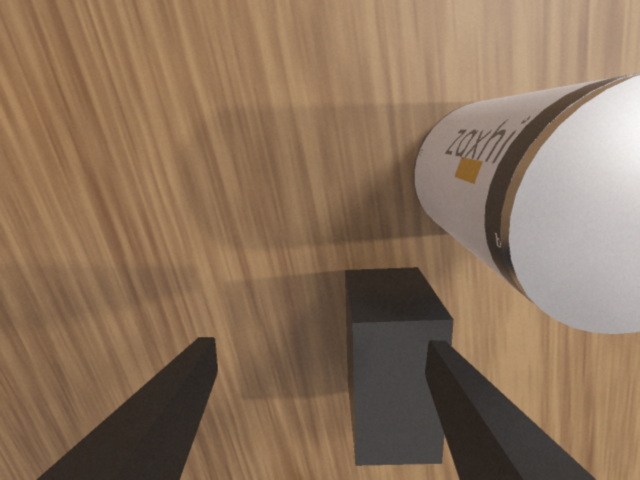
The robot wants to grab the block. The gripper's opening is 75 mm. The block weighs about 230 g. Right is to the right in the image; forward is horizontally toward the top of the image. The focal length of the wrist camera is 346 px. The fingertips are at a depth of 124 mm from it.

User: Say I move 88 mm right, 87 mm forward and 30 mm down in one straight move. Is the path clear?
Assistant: No

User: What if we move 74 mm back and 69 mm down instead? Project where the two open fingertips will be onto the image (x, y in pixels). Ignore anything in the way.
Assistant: [260, 387] and [383, 389]

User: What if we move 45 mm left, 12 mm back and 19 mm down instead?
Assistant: [126, 349] and [304, 351]

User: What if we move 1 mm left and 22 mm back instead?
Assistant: [219, 403] and [418, 406]

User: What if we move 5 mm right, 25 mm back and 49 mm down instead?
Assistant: [258, 337] and [404, 339]
